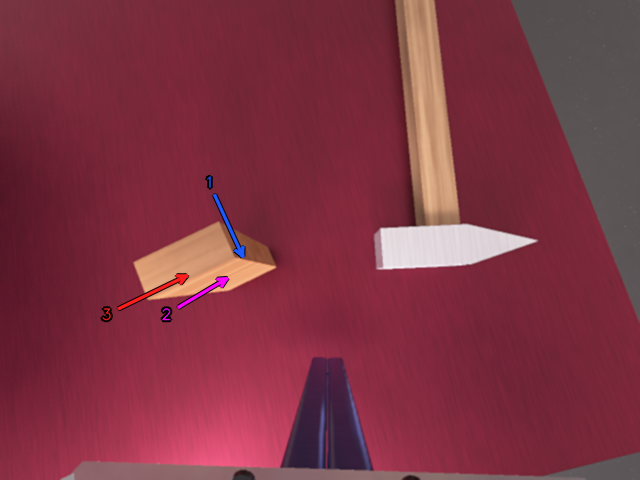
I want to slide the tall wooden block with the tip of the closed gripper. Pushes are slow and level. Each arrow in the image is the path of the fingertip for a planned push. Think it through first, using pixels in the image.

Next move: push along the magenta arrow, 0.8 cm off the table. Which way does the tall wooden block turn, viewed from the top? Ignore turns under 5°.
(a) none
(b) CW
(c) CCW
Center of mass: [225, 265]
Path: [178, 307] to [226, 278]
The line of the push goes through the center of mass.
That leaves almost no lever to turn it.
Answer: a
